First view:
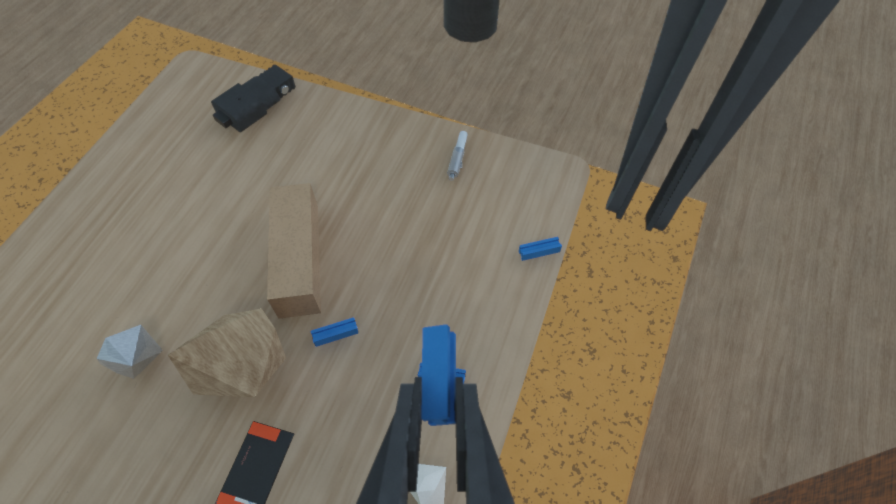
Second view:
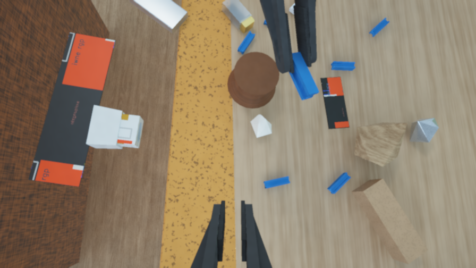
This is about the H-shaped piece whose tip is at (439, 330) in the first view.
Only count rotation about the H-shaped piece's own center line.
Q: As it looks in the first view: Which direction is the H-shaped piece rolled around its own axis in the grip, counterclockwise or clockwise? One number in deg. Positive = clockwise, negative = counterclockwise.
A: -19

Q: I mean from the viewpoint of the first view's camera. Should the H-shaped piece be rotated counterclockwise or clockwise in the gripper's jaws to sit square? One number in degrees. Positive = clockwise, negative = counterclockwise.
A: 19
